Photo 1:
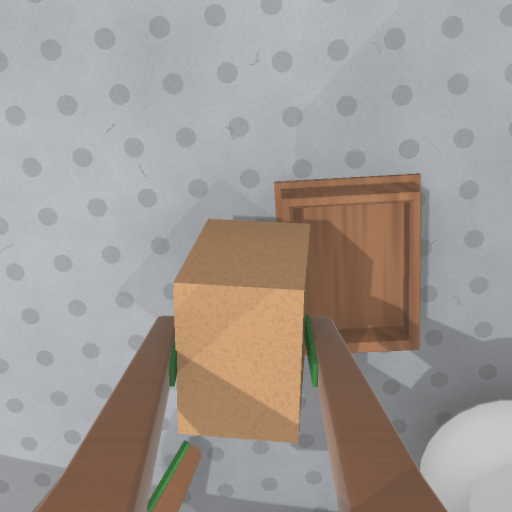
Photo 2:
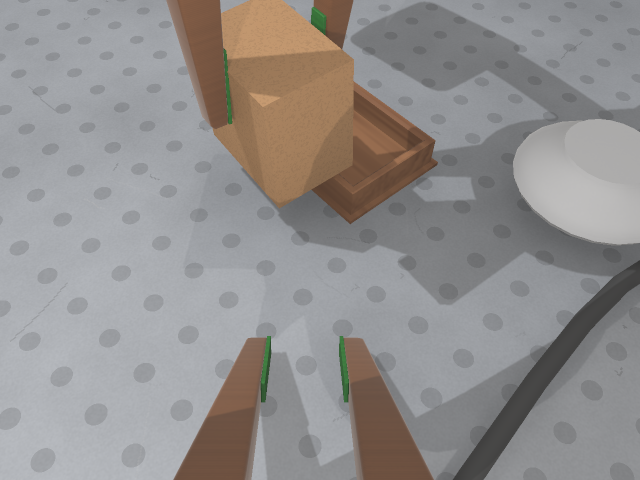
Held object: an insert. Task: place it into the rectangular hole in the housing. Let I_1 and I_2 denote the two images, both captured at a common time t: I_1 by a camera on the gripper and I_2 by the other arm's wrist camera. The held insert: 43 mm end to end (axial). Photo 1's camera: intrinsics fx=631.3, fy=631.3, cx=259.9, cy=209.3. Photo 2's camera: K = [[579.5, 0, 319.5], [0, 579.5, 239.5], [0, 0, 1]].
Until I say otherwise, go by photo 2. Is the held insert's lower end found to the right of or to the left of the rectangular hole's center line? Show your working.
Leading end at [281, 149], rectangular hole at [345, 126]
Gap along the axis ≈ 4.9 mm
Pushed straight in, it lands at [282, 159]
Its miss has a component of 62.7 px to the left
Scale that way ≈ 2.82 px/mm
Offset = 62.7 / 2.82 = 22.2 mm
Answer: left
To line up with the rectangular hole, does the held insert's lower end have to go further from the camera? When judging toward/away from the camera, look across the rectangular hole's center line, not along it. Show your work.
Photo 2: leading end at [281, 149], rectangular hole at [345, 126]
Photo 1: leading end at [257, 285], rectangular hole at [352, 278]
Let g be the gap along the axis, d the offset away from photo 2's camera, and s the offset to the right in photo 2
s ≈ -22.2 mm
In photo 2 it looks -9.2 mm out along the axis: 0.75 g + 0.66 d + 0.05 s = -9.2
In photo 1 it looks -4.7 mm out along the axis: 0.43 g - 0.53 d + 0.73 s = -4.7
Solving: g = 4.9 mm, d = -17.8 mm
Answer: yes
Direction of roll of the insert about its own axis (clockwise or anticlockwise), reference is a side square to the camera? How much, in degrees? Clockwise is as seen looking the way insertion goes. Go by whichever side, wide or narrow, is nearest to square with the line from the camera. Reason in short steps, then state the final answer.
Across its leading end, its midline runs from [245, 169] to [316, 130]
Square to the camera, that would run from [238, 155] to [324, 143]
So it's rolled about 28° anticlockwise
Answer: 28° anticlockwise
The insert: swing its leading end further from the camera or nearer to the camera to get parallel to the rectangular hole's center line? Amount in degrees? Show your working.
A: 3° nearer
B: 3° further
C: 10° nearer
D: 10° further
Leading end at [281, 149]
30 mm back along its center line: [272, 79]
If it were straight, that would be at [278, 76]
The difference has a component of 3.6 px nearer to the camera
At about 2.13 px/mm, that's 3.6 / 2.13 = 1.7 mm
Its tail end leans asin(1.7 / 30) = 3° that way, so its leading end points further from the camera
Answer: A
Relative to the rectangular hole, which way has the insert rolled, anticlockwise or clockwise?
clockwise
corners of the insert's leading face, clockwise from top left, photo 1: [208, 218], [310, 223], [305, 349], [209, 342]
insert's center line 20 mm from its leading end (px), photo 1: [249, 318]
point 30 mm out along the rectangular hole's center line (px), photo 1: [366, 326]
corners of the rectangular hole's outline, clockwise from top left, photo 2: [270, 113], [338, 77], [423, 138], [353, 183]
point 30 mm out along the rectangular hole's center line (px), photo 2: [350, 55]
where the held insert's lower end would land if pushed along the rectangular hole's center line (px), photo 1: [258, 279]
